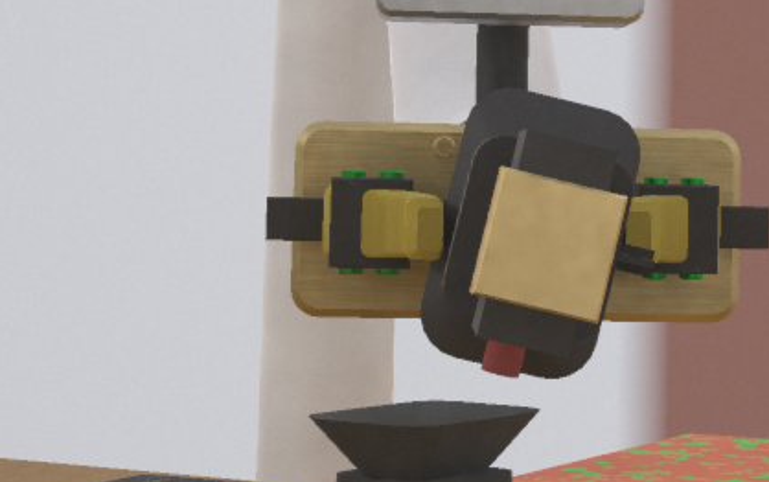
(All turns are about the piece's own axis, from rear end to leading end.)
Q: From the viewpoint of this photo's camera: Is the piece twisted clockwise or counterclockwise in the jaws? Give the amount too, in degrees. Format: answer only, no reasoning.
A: Clockwise, 12 deg
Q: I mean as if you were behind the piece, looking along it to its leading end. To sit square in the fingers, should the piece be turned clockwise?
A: Yes
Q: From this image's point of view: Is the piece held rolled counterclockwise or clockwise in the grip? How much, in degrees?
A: Clockwise, 12 deg
